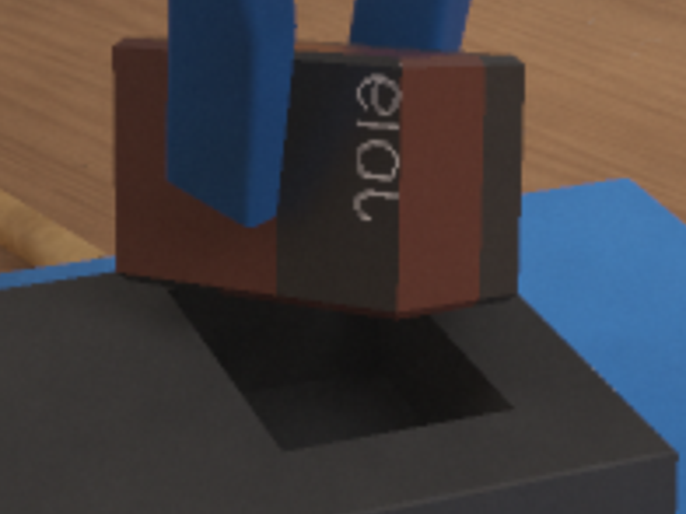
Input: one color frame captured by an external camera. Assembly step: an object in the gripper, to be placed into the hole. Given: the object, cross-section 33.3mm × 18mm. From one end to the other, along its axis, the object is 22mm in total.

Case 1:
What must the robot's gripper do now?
Tilt the object's top 3° left and 16° towards the camera, pivoting on its leading end. Twist it 32° clockwise, as seen from its top. Move the object 1.3 mm right and 3.0 mm towards the camera. Then push it straight in.

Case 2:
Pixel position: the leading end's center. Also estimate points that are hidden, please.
(315,291)

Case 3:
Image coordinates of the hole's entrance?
(332,346)

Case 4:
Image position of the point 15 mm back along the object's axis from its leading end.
(317,126)

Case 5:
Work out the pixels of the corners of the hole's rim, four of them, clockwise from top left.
(166,289), (375,256), (515,409), (282,452)

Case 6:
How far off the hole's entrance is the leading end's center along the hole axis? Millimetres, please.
4.3 mm

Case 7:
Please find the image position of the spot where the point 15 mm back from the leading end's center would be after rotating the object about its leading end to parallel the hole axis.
(307,136)

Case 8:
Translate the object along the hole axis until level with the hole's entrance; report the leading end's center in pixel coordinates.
(317,333)

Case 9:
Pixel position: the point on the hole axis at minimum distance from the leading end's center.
(330,303)
